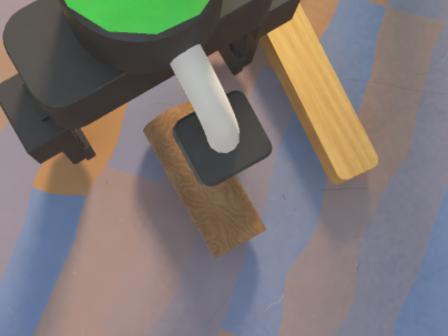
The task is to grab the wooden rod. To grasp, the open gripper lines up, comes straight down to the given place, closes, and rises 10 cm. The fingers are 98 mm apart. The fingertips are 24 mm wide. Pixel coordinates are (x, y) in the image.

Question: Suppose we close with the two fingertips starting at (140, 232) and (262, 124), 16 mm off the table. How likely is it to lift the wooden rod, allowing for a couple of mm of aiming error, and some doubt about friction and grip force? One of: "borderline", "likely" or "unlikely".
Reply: likely
